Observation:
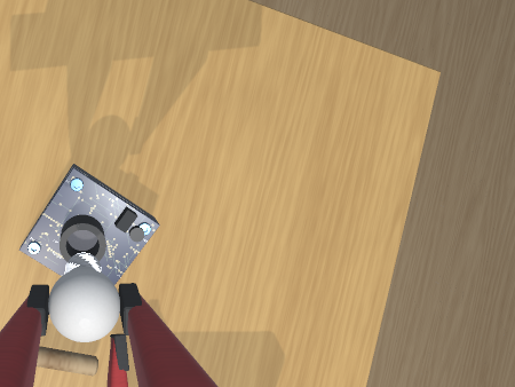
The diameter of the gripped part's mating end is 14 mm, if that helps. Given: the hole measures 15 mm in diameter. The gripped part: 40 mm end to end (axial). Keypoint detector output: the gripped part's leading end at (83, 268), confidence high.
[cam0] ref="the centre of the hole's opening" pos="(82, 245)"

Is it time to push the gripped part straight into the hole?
Yes. It's lined up and straight, so guide it straight in.
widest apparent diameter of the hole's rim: 33 px
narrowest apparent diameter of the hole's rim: 31 px
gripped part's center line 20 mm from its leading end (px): (83, 292)
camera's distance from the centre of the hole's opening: 17.8 cm
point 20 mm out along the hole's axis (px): (82, 262)
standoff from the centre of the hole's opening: 26.1 mm
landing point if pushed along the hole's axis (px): (82, 246)
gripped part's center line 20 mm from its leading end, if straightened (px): (83, 292)
